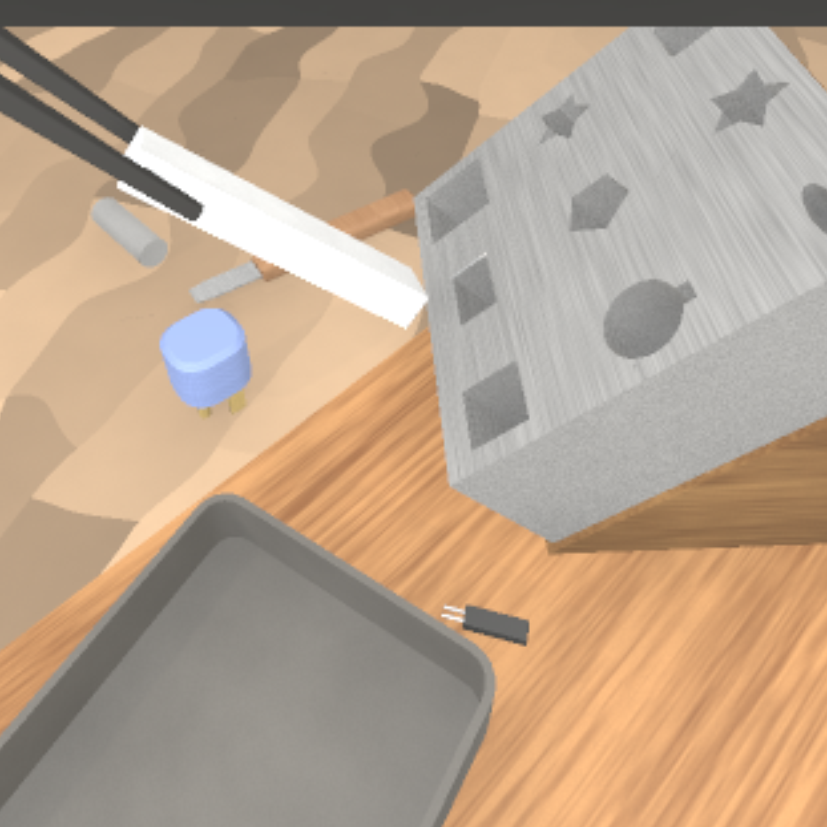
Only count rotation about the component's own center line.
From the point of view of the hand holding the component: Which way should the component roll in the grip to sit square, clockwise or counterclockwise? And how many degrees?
2° clockwise
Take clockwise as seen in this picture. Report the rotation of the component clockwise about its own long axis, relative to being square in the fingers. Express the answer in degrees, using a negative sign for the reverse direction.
-2
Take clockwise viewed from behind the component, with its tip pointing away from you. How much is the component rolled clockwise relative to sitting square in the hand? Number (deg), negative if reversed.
-2
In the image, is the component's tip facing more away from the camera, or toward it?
away
